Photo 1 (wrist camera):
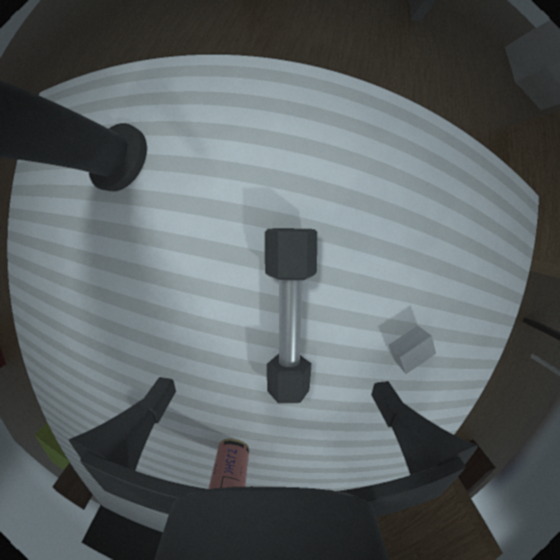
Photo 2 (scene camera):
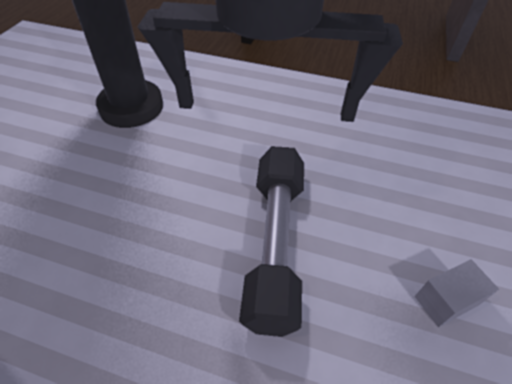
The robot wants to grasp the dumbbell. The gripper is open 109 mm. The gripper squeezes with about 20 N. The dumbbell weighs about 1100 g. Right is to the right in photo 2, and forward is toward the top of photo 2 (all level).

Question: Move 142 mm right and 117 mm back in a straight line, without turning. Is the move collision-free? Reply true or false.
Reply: true
